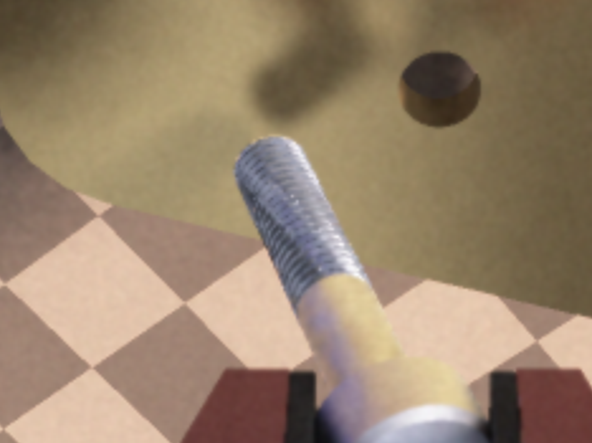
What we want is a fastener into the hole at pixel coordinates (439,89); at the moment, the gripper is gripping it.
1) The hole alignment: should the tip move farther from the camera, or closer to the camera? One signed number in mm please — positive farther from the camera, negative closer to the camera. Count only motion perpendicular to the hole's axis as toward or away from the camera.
-4.3
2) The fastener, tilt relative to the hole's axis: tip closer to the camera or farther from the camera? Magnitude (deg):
closer, 6.4°
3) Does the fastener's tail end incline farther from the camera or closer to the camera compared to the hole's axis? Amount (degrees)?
farther, 6.4°
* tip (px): (268, 165)
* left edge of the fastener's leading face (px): (233, 169)
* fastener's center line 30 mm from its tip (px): (384, 408)
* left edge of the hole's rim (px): (398, 87)
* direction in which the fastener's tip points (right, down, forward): [-0.31, -0.60, 0.73]
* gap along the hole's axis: 6.5 mm
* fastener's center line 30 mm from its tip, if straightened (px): (239, 377)
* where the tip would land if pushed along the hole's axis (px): (273, 128)
